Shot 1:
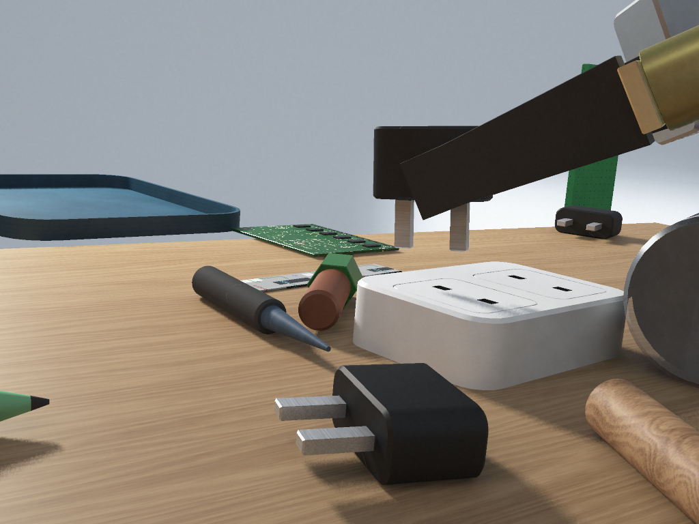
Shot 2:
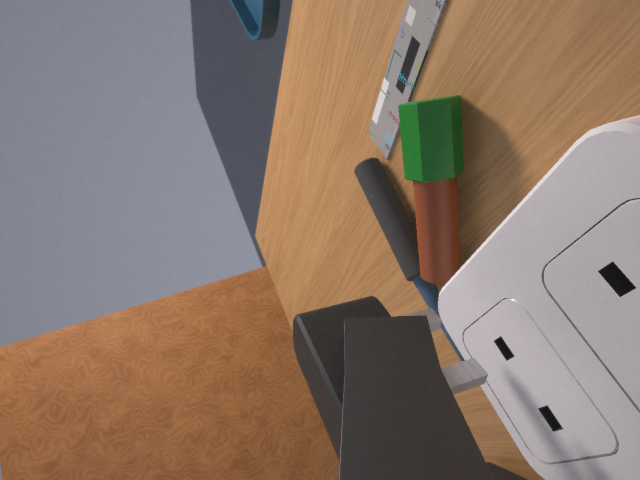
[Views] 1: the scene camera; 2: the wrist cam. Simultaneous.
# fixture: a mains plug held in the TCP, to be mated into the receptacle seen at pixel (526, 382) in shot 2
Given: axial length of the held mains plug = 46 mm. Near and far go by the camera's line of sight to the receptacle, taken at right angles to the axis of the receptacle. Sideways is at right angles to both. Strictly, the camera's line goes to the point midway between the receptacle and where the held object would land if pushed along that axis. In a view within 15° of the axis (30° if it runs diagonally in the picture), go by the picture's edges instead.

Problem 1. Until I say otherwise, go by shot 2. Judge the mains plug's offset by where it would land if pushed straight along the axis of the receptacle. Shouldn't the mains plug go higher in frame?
No

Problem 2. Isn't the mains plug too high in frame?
Yes

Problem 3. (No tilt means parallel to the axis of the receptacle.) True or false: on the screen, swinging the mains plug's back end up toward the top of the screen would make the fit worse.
True

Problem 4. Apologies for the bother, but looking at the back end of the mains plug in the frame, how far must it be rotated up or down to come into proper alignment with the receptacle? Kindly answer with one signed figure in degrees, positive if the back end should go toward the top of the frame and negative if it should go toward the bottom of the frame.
-6°

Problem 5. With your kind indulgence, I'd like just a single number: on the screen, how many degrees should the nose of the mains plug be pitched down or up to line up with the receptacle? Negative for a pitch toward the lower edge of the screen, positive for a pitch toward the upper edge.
+6°

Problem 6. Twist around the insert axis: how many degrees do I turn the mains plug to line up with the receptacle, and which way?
24°, clockwise

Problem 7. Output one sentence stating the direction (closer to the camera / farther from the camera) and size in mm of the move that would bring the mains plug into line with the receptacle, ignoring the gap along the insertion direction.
Move it 0.8 mm closer to the camera.

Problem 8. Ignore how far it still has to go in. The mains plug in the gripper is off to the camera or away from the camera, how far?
Away from the camera, 0.8 mm.

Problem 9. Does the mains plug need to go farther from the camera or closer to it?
Closer to the camera, by 0.8 mm.
